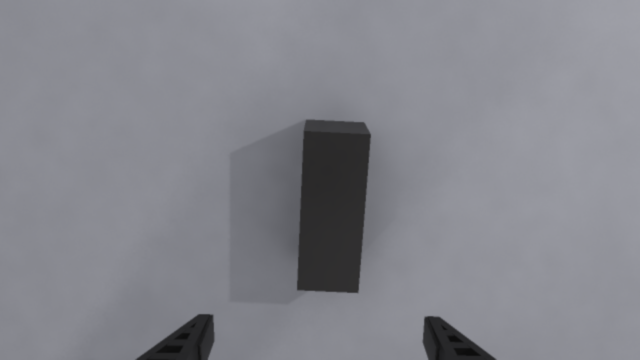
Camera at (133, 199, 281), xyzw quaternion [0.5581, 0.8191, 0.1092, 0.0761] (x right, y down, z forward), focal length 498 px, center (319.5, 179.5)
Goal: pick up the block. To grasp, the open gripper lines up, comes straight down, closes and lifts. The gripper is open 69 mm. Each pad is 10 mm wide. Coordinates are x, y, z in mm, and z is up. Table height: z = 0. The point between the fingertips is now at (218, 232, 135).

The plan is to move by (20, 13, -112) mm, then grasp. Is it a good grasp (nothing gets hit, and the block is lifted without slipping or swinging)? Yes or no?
Yes
